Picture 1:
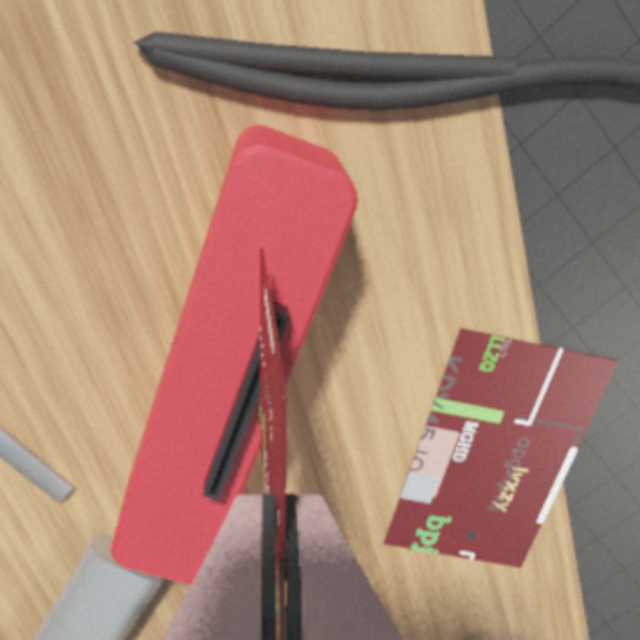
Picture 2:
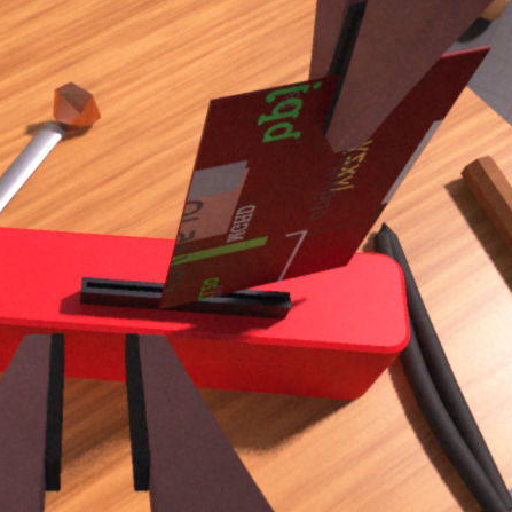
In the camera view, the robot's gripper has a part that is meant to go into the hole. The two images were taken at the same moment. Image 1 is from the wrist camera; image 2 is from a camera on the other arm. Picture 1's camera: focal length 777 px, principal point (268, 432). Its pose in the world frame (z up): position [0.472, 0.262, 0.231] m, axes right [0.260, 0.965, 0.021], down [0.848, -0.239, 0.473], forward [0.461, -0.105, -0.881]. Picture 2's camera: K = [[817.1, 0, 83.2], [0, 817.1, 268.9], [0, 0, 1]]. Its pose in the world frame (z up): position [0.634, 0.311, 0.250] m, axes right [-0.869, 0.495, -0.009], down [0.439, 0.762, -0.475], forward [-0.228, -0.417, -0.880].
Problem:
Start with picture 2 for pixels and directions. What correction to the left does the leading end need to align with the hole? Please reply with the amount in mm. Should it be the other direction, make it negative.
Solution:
+17.4

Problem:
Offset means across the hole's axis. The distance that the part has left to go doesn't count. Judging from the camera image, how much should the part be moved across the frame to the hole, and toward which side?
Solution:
17.4 mm toward the left

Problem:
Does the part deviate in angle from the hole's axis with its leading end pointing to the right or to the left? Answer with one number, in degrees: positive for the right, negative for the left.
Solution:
-2

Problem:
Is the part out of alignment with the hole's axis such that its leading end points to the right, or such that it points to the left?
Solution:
left

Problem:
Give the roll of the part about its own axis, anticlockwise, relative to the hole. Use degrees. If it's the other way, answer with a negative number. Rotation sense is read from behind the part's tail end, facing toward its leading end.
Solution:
+20

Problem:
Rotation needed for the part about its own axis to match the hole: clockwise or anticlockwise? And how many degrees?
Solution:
clockwise, 20 deg

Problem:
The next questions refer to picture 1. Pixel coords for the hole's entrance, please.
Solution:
(243, 411)

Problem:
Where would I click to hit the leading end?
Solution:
(261, 355)

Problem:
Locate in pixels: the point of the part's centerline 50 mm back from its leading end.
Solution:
(271, 449)

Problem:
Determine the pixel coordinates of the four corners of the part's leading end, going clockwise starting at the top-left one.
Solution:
(259, 253), (263, 253), (264, 446), (260, 446)

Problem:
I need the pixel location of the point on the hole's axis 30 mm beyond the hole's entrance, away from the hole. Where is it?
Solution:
(242, 470)

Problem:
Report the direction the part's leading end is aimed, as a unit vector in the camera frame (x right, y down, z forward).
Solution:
[-0.04, -0.45, 0.89]

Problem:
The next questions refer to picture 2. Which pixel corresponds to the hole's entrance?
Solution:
(185, 291)

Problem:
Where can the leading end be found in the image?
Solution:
(254, 286)

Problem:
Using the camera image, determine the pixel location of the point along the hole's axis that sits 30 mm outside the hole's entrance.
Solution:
(197, 236)

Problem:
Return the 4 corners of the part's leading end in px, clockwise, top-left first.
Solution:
(163, 305), (340, 264), (341, 267), (164, 308)

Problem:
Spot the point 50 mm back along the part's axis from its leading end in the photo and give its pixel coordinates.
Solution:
(301, 184)

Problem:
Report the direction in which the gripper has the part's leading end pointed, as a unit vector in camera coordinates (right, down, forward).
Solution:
[-0.02, 0.46, 0.89]

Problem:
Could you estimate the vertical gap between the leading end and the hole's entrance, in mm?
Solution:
4.0 mm

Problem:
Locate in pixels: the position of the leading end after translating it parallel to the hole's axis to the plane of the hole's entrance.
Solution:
(251, 292)

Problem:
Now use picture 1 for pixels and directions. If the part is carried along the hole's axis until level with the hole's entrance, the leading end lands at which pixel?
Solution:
(261, 349)
